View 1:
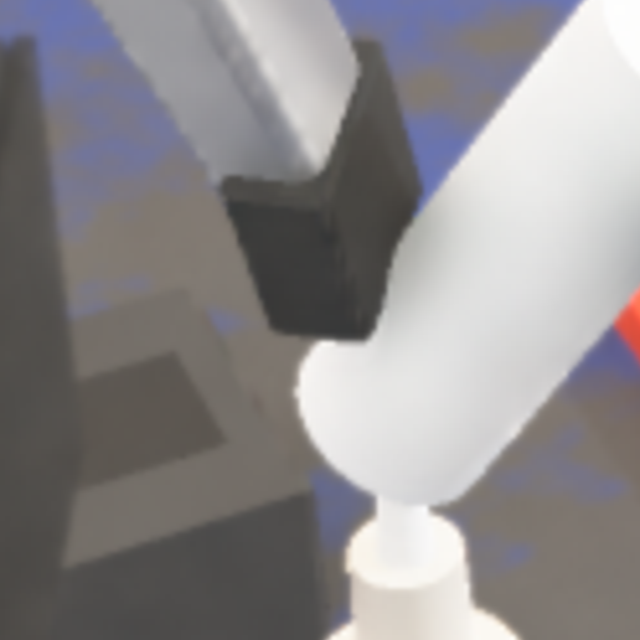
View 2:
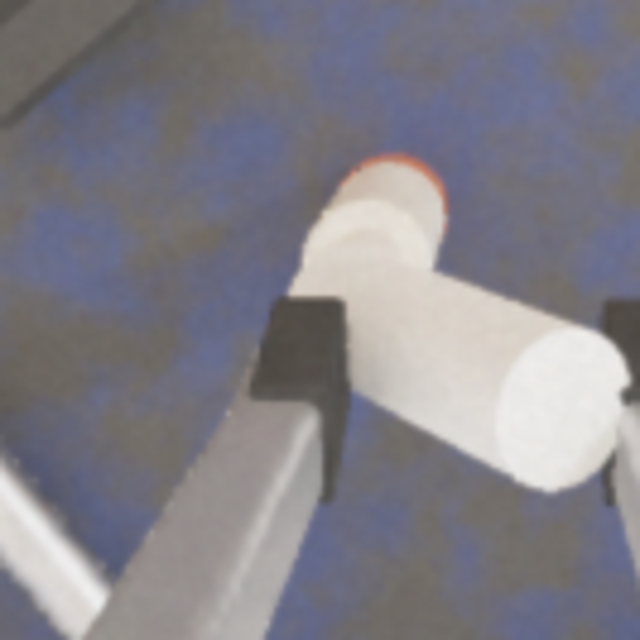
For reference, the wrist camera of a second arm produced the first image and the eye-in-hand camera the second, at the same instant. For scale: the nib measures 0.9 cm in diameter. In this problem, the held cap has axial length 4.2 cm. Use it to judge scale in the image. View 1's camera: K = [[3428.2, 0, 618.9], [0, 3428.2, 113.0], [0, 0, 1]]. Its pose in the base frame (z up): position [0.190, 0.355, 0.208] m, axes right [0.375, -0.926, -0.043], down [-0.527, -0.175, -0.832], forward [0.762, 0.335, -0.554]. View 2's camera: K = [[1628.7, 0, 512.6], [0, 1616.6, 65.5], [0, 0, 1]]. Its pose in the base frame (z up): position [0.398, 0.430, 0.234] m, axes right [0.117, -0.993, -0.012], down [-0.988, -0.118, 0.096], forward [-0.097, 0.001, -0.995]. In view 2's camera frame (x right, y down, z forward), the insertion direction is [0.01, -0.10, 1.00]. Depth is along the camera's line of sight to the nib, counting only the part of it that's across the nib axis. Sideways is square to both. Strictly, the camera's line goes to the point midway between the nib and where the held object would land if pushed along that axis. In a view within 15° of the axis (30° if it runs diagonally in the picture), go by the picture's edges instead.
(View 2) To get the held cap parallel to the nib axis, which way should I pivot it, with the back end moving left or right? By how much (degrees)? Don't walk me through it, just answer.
Left, 30.9°
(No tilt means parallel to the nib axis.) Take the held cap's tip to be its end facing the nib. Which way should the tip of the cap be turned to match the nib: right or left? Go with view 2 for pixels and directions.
Right
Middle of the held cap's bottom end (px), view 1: (389, 421)
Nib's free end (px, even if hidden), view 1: (397, 467)
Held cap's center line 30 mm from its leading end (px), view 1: (608, 155)
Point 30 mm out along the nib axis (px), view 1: (360, 108)
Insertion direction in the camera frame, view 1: [0.04, 0.83, 0.55]
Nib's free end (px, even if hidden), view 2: (349, 300)
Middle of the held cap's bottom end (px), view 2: (343, 308)
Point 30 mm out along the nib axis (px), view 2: (313, 376)
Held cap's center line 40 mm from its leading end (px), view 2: (553, 404)
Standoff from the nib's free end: 4.0 mm
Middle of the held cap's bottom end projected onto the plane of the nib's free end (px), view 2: (347, 299)
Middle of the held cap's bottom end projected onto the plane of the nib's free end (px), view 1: (393, 466)
